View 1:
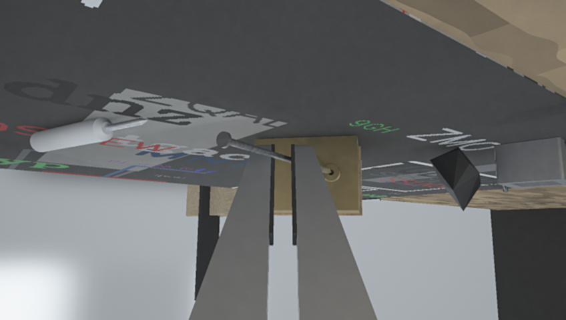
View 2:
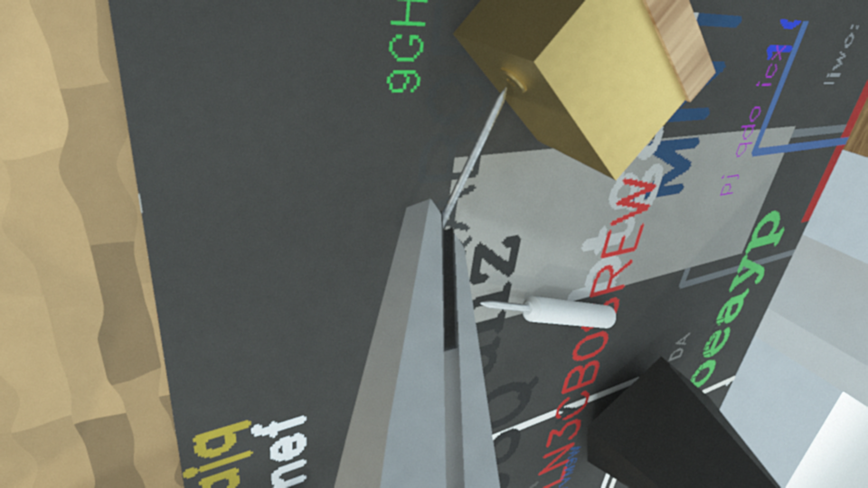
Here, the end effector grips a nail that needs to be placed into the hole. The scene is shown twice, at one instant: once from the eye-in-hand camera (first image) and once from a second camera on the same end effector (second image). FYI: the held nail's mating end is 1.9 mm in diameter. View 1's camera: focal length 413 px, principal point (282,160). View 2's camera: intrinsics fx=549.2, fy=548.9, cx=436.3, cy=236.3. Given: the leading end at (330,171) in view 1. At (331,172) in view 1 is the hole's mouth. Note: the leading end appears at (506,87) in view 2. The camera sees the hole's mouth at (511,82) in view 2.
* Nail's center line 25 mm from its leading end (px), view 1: (301,163)
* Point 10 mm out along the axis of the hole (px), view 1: (328,168)
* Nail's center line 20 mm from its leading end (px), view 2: (467,168)
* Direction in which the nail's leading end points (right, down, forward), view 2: [0.42, -0.87, -0.24]
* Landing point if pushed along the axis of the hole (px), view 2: (510,82)
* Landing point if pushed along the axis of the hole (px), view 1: (331,172)

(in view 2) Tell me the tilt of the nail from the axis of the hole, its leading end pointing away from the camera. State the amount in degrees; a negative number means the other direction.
-11

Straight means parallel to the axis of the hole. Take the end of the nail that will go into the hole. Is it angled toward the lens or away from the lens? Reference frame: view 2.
Toward the lens
